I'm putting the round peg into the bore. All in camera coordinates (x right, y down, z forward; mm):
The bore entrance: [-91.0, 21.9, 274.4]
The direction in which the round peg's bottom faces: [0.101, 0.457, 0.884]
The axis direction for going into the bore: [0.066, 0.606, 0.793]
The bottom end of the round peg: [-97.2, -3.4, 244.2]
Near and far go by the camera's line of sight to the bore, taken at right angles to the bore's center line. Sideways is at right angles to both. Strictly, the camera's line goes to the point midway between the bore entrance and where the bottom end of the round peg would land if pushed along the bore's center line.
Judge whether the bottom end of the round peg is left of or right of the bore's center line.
left
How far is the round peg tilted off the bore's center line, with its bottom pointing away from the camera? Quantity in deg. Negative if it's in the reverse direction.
+7
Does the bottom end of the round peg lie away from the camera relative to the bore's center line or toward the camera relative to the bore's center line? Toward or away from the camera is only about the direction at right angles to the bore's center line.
away
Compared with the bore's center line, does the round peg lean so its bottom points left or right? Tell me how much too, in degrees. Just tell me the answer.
8 degrees right
